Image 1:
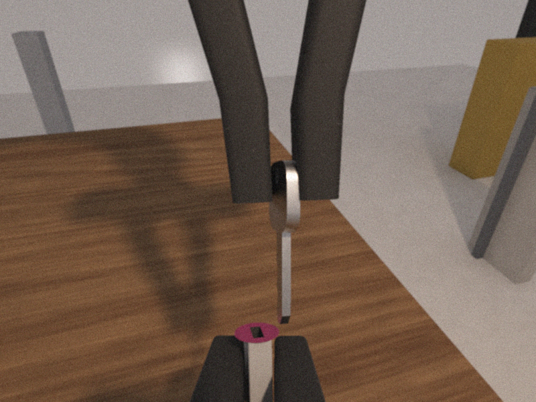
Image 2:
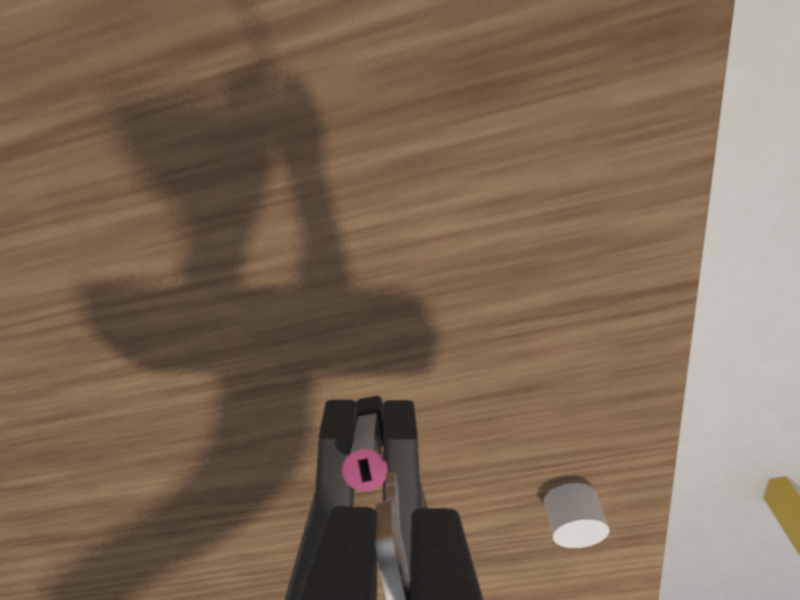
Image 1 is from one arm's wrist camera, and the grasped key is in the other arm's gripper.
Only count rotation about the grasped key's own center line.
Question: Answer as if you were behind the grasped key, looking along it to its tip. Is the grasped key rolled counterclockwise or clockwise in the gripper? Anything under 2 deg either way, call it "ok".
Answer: Counterclockwise
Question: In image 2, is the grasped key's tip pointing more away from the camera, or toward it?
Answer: Away
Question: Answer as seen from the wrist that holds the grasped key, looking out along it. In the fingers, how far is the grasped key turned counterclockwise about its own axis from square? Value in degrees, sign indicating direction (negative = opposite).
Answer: 13
